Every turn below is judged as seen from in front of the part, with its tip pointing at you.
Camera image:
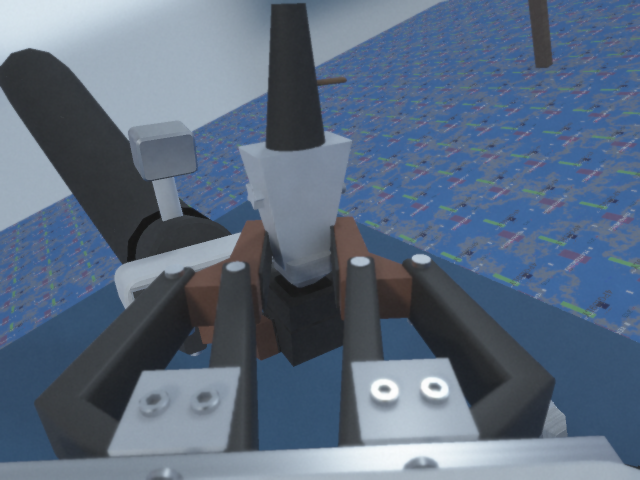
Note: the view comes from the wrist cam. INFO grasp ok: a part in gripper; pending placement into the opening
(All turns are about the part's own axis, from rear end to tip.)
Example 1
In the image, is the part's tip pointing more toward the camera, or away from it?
away
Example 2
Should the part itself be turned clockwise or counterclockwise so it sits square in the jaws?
counterclockwise
